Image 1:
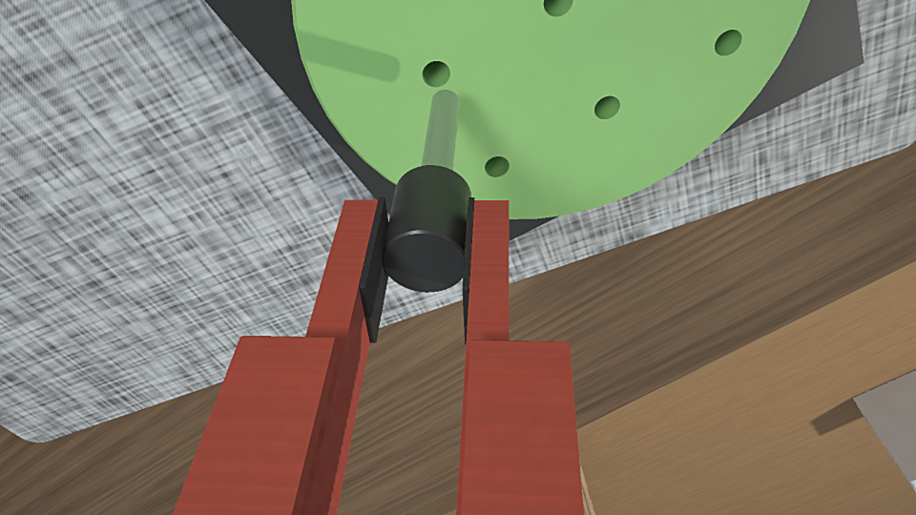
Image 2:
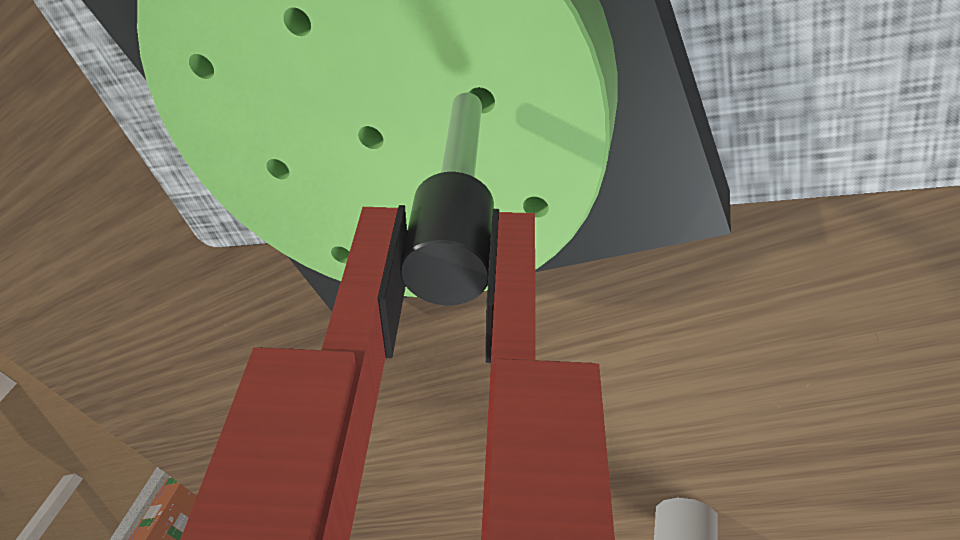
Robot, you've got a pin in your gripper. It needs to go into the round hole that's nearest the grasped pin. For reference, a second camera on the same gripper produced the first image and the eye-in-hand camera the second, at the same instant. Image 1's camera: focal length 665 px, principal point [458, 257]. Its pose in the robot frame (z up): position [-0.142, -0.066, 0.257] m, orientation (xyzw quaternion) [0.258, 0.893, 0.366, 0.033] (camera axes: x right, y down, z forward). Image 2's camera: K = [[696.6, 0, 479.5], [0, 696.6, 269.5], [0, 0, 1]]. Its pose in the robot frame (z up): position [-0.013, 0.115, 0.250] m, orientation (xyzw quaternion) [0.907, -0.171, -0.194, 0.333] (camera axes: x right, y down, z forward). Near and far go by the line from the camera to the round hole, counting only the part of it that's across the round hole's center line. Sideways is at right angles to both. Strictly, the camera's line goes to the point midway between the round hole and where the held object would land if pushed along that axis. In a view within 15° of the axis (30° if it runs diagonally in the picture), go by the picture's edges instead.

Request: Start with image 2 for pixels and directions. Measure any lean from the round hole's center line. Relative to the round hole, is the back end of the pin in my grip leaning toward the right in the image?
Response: Yes

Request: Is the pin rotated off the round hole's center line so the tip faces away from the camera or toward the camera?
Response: Away

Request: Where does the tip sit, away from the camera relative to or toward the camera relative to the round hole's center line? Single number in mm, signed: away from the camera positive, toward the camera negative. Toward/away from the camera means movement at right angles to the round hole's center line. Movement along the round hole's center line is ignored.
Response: -3.3

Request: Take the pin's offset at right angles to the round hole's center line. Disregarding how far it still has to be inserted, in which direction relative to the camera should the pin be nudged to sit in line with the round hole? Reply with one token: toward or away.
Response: away
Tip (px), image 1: [445, 102]
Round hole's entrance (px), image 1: [436, 74]
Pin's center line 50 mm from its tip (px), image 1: [433, 198]
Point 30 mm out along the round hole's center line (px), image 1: [446, 121]
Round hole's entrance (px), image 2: [480, 100]
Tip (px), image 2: [467, 106]
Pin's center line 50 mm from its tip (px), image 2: [453, 206]
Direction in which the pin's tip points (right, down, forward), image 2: [0.05, -0.68, 0.73]
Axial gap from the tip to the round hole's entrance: 11.4 mm
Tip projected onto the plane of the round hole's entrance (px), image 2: [476, 88]
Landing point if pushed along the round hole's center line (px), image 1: [441, 85]

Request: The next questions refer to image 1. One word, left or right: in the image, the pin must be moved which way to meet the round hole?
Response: left

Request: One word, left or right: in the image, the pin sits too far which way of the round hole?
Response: right
